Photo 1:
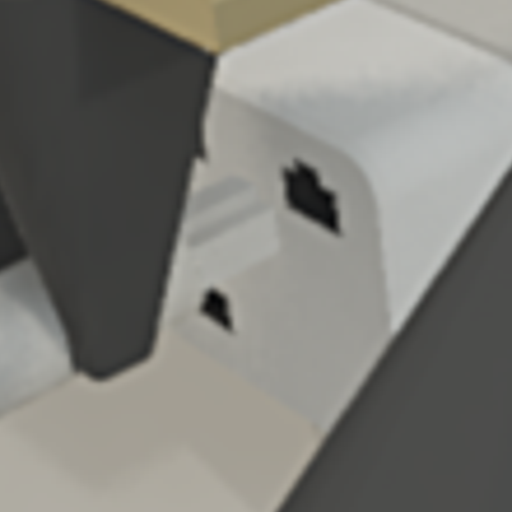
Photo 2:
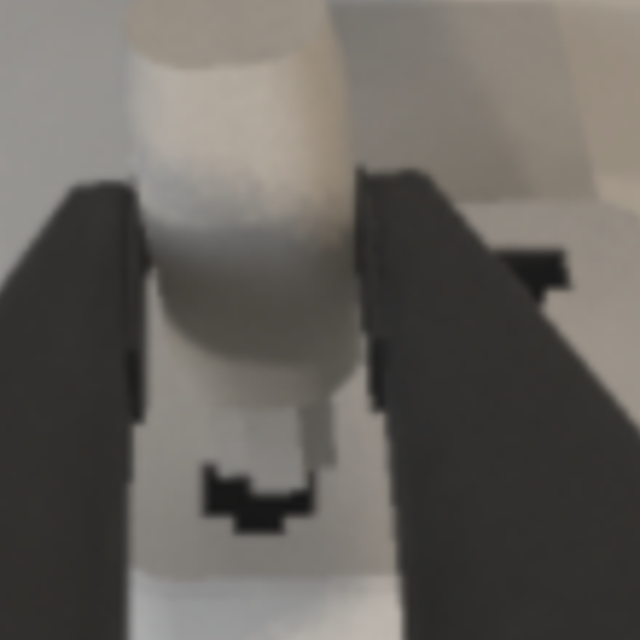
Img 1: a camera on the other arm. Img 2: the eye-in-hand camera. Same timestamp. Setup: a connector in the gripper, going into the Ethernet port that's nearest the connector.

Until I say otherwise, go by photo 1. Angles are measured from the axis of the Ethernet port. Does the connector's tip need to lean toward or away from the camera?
It needs to lean toward the camera.
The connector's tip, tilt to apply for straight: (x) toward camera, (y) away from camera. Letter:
x
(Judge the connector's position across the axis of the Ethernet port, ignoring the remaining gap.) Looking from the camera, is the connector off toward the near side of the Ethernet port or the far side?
Far side
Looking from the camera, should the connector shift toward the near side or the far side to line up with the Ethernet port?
Near side
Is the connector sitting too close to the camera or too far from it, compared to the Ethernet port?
Too far
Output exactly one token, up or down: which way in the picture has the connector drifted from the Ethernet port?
up
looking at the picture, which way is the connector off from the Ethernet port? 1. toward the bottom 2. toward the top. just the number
2
